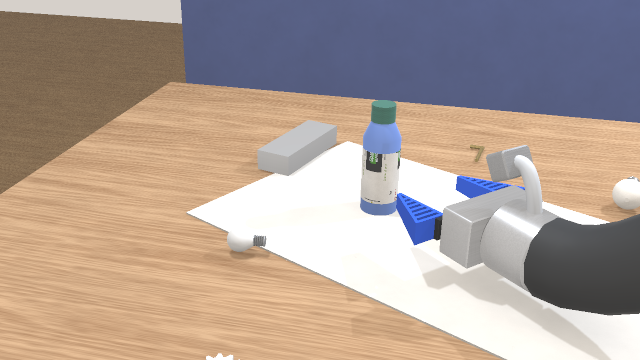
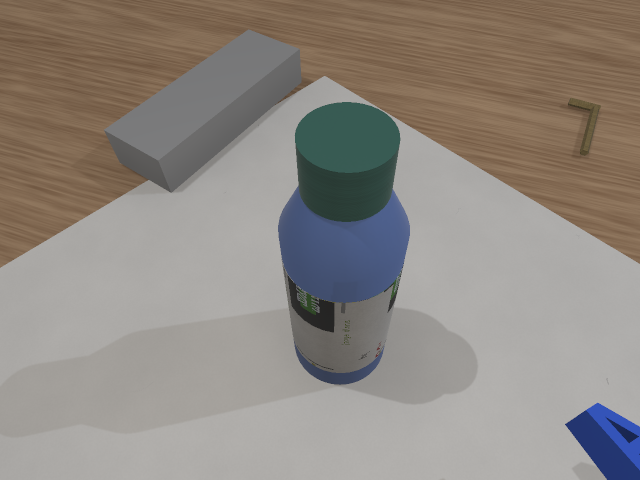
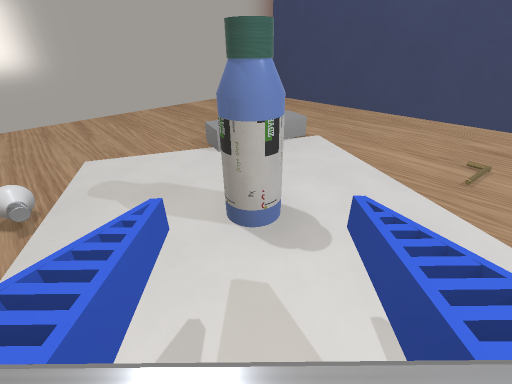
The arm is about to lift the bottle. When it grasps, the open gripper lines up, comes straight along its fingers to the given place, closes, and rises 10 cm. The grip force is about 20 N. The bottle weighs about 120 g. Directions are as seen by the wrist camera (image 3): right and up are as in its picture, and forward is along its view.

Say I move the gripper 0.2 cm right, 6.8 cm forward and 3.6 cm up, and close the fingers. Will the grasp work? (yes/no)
yes

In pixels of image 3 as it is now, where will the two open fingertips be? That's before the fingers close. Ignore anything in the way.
(202, 154) and (316, 153)
